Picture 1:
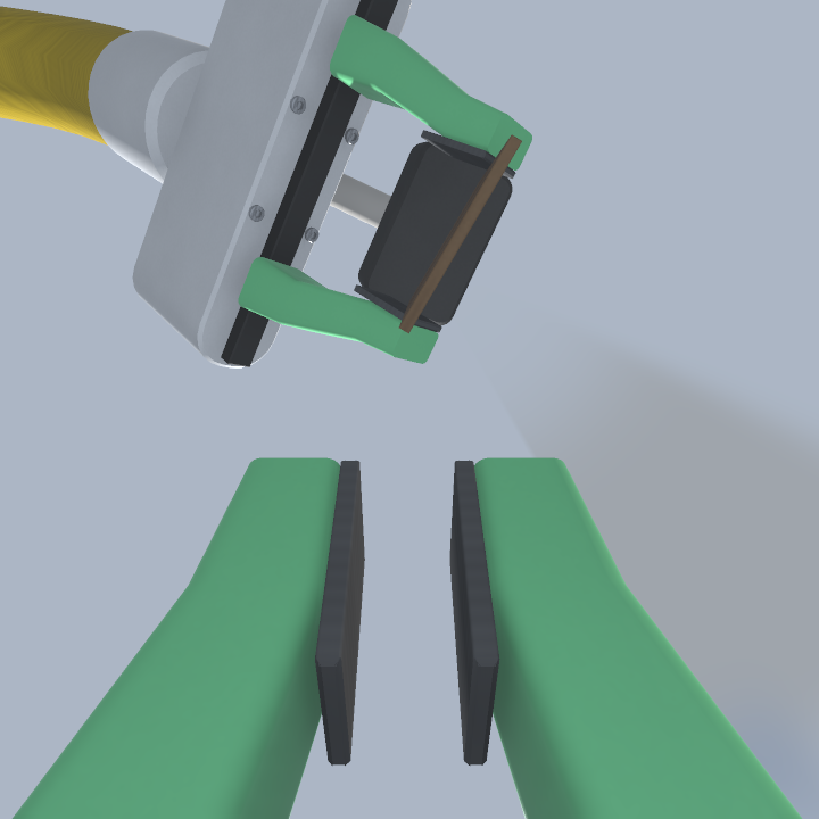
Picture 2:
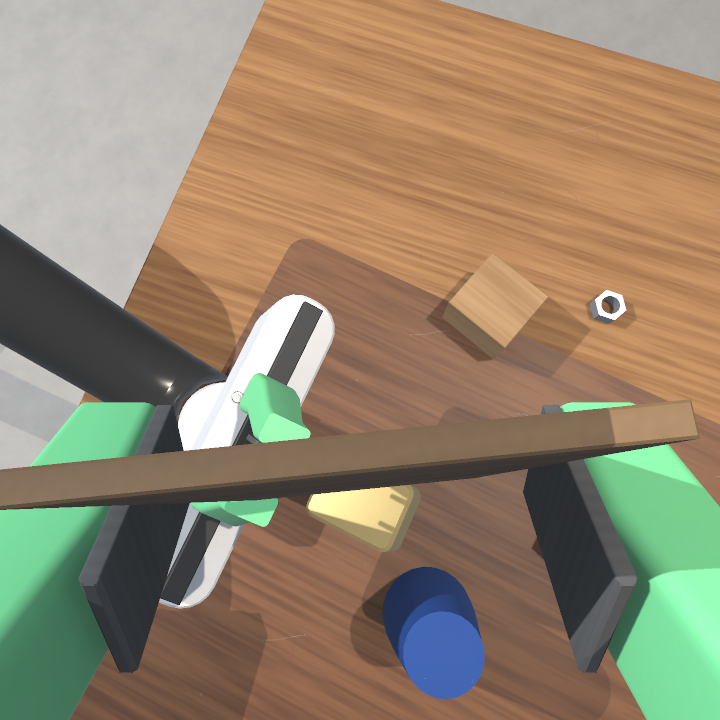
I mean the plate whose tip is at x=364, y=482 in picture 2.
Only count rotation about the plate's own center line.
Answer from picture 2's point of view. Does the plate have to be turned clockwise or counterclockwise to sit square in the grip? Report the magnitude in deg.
6° clockwise
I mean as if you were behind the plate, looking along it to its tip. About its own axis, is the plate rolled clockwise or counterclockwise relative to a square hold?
counterclockwise
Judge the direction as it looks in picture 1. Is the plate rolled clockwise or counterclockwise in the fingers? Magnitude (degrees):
6° clockwise
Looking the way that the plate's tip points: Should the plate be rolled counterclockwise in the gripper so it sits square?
no
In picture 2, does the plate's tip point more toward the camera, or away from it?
away
